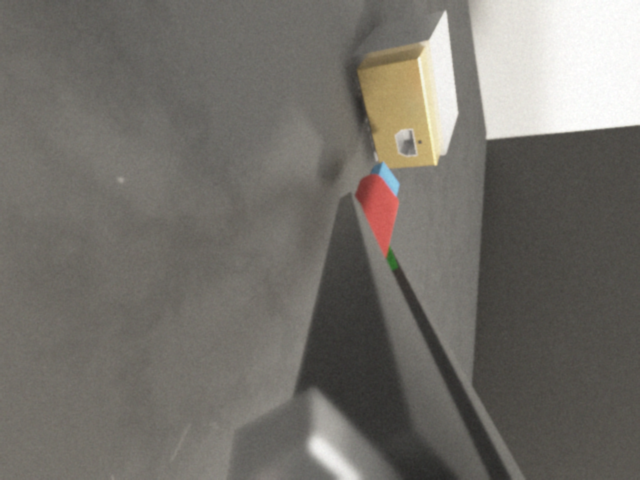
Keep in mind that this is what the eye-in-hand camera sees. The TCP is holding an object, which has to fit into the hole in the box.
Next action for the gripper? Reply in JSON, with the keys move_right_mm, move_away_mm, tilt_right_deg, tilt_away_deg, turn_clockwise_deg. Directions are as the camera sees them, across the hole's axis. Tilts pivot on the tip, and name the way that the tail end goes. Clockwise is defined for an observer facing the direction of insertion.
{"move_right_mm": 3.2, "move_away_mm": 1.4, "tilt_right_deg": -5, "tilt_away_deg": 0, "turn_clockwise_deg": 20}
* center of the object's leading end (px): (383, 176)
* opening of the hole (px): (405, 143)
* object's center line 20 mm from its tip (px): (375, 204)
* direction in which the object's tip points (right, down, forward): [0.27, -0.68, 0.69]
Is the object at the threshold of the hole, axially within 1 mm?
no
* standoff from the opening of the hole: 34.2 mm
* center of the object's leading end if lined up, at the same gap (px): (389, 181)
